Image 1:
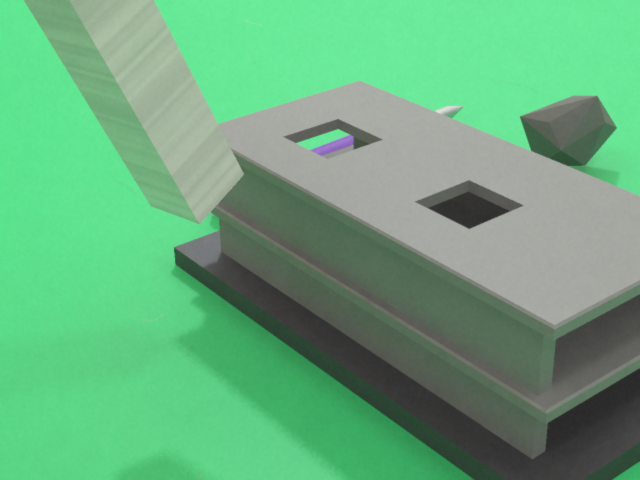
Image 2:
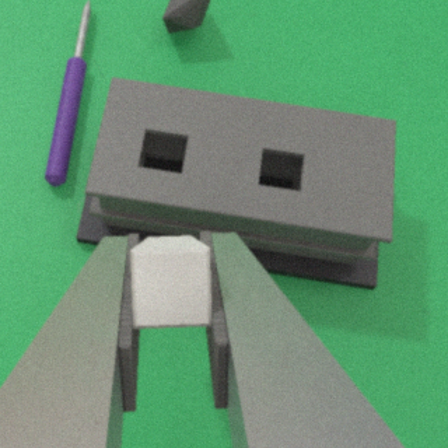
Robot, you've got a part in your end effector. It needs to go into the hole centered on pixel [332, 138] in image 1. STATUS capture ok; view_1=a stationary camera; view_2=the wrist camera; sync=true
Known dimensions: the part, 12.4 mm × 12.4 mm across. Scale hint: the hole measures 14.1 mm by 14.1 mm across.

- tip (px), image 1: (198, 192)
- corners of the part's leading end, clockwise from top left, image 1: (196, 163), (240, 178), (200, 223), (156, 207)
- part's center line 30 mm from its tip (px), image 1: (123, 60)
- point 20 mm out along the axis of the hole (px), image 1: (331, 40)
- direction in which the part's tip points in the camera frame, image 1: [0.31, 0.66, 0.68]
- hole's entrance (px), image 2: (163, 150)
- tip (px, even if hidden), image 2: (170, 257)
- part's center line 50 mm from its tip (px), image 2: (170, 271)
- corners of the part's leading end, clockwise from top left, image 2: (150, 239), (188, 237), (190, 276), (151, 277)
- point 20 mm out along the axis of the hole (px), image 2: (164, 115)
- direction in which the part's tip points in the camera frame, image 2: [0.00, -0.05, 1.00]
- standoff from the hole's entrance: 2.7 mm
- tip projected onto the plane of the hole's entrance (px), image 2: (170, 260)
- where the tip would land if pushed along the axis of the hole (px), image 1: (199, 206)
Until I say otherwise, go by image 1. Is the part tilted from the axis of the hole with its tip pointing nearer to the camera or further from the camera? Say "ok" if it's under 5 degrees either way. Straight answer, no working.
further
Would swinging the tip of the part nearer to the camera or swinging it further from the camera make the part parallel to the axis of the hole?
nearer
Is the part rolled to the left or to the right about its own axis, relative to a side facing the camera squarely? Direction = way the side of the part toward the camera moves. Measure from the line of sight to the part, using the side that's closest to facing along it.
right
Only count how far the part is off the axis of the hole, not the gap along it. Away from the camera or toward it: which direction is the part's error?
Toward the camera.
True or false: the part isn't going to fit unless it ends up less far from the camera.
False
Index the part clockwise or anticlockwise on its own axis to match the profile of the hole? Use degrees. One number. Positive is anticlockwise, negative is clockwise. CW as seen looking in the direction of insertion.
-11
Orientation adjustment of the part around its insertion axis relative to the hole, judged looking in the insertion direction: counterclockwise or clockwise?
clockwise
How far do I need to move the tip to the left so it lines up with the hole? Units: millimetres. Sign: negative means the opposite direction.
-25.3
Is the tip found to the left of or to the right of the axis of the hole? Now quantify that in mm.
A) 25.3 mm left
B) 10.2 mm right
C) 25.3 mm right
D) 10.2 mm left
A
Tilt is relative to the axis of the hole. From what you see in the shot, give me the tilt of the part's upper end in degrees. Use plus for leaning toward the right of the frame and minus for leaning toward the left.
-18°
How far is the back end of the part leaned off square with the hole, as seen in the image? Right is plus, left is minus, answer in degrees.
-18°
